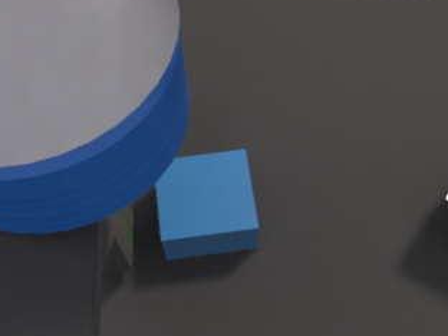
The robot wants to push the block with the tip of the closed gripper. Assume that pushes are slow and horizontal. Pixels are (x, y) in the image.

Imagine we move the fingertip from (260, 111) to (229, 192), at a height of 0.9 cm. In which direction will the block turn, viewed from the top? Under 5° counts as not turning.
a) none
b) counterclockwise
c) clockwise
c

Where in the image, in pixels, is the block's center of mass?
(206, 204)

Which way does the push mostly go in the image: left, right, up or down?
down
